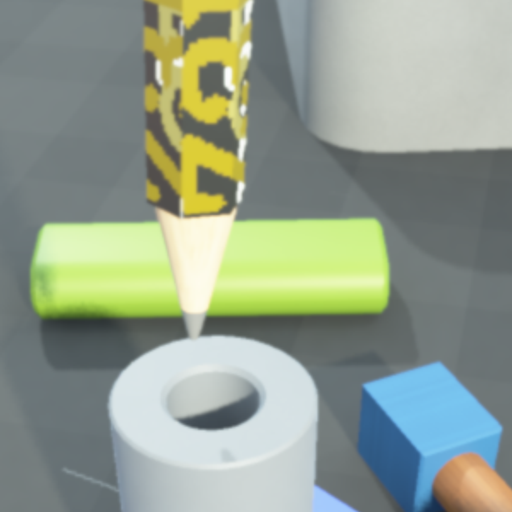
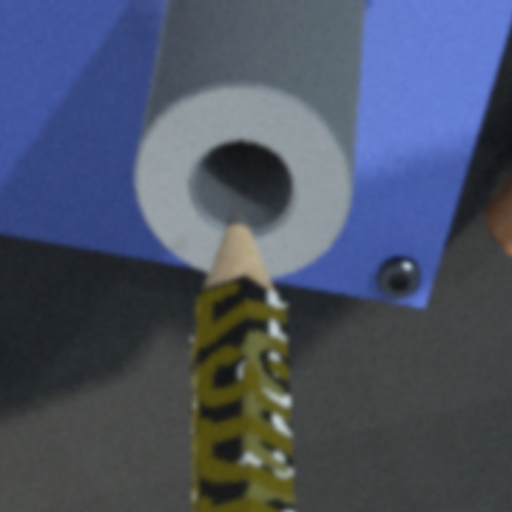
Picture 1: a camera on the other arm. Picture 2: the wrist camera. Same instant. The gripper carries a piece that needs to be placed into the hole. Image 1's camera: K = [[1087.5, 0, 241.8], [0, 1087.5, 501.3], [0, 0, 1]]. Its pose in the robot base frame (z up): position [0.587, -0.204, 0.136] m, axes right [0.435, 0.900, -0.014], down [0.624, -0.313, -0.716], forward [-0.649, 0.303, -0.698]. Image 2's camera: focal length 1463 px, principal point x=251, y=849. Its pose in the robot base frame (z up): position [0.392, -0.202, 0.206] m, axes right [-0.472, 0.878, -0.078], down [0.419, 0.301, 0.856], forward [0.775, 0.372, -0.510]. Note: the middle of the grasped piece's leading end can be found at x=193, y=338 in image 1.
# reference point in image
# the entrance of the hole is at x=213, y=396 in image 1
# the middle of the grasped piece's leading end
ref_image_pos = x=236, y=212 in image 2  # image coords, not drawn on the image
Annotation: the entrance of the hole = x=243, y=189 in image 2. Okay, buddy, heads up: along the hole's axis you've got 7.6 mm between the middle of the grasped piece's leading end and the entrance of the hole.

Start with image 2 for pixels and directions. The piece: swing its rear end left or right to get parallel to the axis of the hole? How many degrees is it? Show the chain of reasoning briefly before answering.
Leading end at x=236, y=212
30 mm back along its center line: x=240, y=400
If it were straight, that would be at x=212, y=400
The difference has a component of 27.5 px right
At about 9.88 px/mm, that's 27.5 / 9.88 = 2.8 mm
Its rear end leans asin(2.8 / 30) = 5° that way, so its leading end points left
Answer: 5° left

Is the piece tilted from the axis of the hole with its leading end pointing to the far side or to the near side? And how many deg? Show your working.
If it were straight, the piece would be seen about 36° from end-on
It's seen about 36° from end-on
Its rear end leans 36 - 36 = 0°
Answer: 0°

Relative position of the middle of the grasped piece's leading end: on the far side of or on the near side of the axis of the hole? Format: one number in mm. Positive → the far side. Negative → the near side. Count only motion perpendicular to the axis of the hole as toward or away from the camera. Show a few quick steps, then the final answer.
Image 2: leading end at x=236, y=212, hole at x=243, y=189
Image 1: leading end at x=193, y=338, hole at x=213, y=396
Let g be the gap along the axis, d the offset away from image 2's camera, and s the offset to the right in image 2
s ≈ -0.4 mm
In image 2 it looks 2.4 mm out along the axis: 0.58 g + 0.82 d = 2.4
In image 1 it looks 6.9 mm out along the axis: 0.78 g - 0.45 d + 0.44 s = 6.9
Solving: g = 7.6 mm, d = -2.5 mm
Answer: -2.5
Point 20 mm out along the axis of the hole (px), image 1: x=206, y=251
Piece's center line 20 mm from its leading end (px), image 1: x=195, y=174
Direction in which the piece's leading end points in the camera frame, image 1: [-0.04, 0.77, 0.64]
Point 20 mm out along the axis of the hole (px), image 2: x=228, y=304
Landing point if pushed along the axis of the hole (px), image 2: x=242, y=170
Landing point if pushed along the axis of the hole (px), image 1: x=196, y=389

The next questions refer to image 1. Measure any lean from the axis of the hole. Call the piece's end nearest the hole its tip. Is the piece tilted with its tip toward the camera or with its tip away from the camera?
It's tilted 4° with its tip toward the camera.

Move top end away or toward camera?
toward

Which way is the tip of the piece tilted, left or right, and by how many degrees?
Left, 3 degrees
